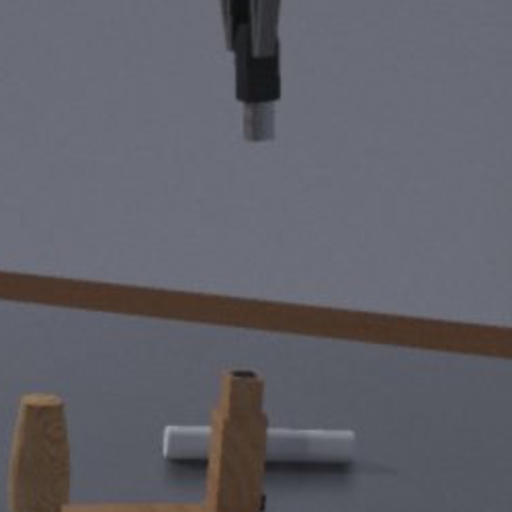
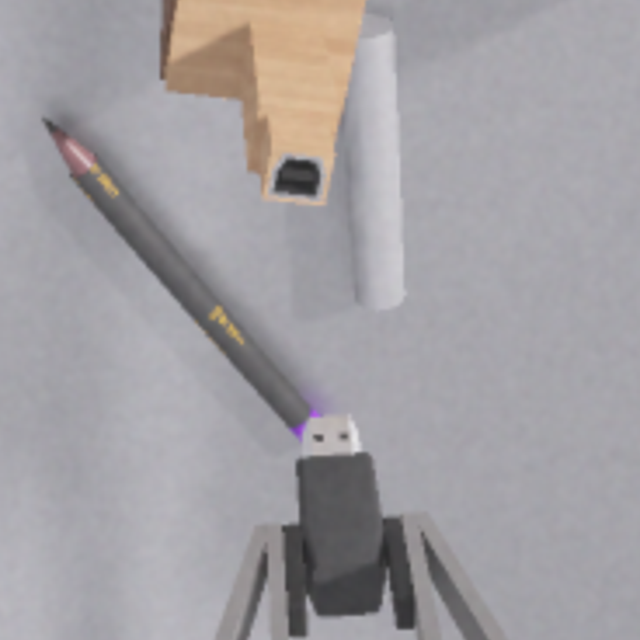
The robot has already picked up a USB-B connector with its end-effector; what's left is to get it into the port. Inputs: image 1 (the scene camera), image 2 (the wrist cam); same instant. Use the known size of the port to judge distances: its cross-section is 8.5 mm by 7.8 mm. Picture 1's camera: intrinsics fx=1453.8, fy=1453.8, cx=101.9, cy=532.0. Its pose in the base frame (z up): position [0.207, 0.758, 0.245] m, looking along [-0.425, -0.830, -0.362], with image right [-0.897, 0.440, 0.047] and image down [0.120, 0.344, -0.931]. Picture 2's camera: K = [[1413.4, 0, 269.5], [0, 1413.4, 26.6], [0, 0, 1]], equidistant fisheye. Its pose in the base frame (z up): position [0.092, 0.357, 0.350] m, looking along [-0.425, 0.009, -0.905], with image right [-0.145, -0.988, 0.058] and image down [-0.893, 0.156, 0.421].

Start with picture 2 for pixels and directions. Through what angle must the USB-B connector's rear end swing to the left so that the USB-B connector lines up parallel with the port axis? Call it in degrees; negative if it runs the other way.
-1
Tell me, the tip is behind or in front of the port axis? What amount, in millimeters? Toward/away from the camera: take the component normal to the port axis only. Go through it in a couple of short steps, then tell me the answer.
Picture 2: tip at (329, 436), port at (298, 177)
Picture 1: tip at (258, 139), port at (243, 374)
Let g be the gap along the axis, d the offset away from picture 2's camera, and s the offset to the right in picture 2
s ≈ -1.0 mm
In picture 2 it looks 37.7 mm out along the axis: 0.52 g + 0.85 d = 37.7
In picture 1 it looks 73.3 mm out along the axis: 0.97 g + 0.13 d + 0.22 s = 73.3
Solving: g = 76.1 mm, d = -2.2 mm
So: 2.2 mm in front
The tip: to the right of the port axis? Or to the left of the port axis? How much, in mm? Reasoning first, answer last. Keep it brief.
Tip at (329, 436), port at (298, 177)
Gap along the axis ≈ 76.3 mm
Pushed straight in, it lands at (291, 167)
Its miss has a component of 5.3 px to the left
Scale that way ≈ 5.29 px/mm
Offset = 5.3 / 5.29 = 1.0 mm
So: 1.0 mm left
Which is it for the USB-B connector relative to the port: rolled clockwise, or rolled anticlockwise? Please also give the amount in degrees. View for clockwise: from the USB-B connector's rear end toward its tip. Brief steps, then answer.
Across its tip, its midline runs from (301, 438) to (357, 434)
Matched to the port, that would run from (302, 433) to (356, 438)
So it's rolled about 13° anticlockwise
So: 13 degrees anticlockwise
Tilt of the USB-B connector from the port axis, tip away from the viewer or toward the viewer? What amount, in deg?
7 degrees away
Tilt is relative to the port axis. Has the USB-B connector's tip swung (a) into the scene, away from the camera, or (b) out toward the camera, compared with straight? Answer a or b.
a
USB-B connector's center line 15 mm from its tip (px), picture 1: (257, 90)
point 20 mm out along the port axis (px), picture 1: (248, 315)
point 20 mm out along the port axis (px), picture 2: (307, 235)
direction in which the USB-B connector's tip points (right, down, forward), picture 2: [-0.03, -0.30, 0.95]
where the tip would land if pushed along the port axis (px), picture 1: (239, 375)
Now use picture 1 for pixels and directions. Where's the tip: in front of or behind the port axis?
in front
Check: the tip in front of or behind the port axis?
in front
